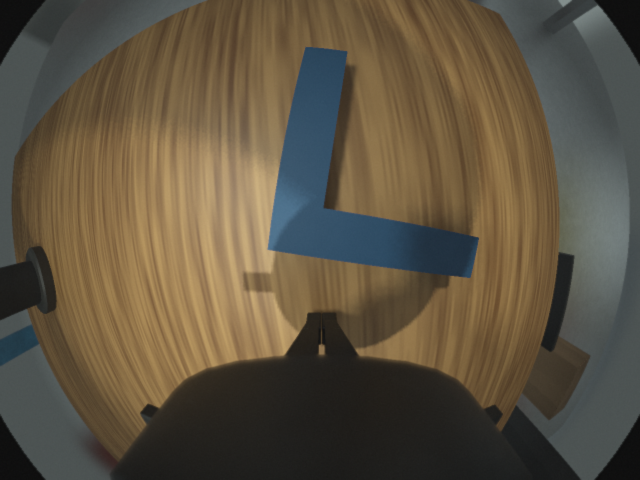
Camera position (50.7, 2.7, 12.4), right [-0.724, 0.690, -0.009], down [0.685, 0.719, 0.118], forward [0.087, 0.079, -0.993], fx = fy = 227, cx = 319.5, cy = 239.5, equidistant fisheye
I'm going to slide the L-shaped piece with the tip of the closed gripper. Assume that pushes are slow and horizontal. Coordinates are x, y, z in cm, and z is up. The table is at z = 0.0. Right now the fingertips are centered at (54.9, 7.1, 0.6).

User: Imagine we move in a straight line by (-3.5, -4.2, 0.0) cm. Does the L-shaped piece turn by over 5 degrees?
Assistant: Yes

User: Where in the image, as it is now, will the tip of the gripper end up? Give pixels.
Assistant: (315, 224)

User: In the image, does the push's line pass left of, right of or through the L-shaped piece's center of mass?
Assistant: Left of it

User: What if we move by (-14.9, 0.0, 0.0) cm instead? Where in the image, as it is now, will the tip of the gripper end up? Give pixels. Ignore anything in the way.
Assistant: (488, 153)

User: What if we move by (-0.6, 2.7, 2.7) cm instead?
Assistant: (368, 368)
